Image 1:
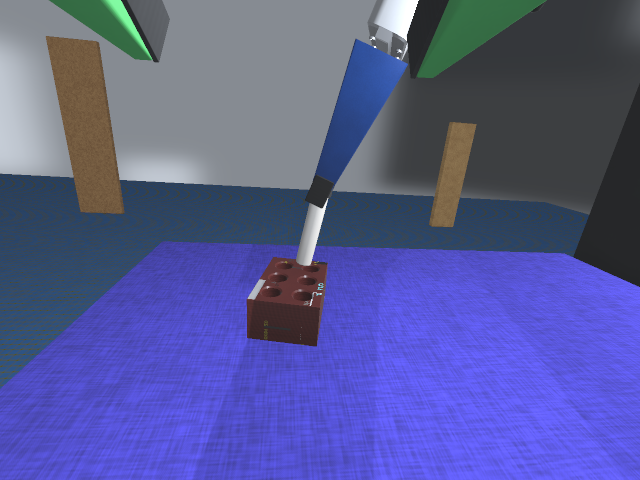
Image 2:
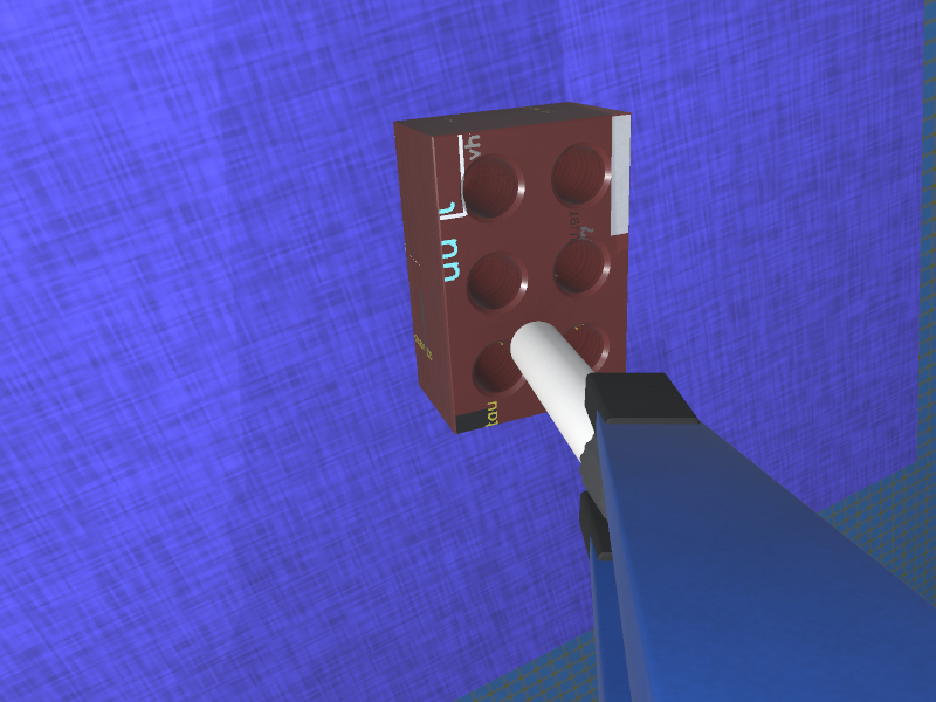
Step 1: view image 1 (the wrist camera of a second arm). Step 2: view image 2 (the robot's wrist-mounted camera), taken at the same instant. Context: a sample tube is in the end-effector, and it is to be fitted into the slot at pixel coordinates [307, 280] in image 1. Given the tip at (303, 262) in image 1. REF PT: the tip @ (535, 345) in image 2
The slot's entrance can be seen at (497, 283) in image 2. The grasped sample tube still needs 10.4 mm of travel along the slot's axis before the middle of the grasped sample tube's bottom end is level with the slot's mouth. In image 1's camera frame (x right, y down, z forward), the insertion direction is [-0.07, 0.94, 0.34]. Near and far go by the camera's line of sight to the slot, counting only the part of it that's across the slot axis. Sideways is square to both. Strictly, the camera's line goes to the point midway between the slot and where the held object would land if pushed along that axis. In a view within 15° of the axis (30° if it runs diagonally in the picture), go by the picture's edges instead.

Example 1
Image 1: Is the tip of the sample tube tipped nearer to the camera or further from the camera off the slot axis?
Further
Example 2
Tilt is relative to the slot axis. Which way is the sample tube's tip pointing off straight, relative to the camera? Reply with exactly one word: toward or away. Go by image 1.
away
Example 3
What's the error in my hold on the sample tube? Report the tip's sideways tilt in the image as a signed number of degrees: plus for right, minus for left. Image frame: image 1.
-10°
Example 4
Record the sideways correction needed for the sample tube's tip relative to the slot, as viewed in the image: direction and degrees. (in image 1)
Right, 10°
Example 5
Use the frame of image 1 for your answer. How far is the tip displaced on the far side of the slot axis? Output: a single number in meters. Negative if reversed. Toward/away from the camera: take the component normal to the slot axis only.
0.0180
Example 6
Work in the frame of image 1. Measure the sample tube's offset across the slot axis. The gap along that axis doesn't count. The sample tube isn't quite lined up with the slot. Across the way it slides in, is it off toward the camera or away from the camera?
away
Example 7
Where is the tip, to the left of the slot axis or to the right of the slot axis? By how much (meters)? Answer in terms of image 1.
Left, 0.0049 m
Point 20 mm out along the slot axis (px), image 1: (308, 261)
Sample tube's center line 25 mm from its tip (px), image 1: (308, 240)
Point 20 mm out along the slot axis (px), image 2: (525, 304)
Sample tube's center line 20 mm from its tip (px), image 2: (554, 370)
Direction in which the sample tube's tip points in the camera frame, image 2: [-0.18, -0.33, 0.93]
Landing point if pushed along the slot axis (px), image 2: (520, 333)
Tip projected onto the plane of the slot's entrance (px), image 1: (302, 271)
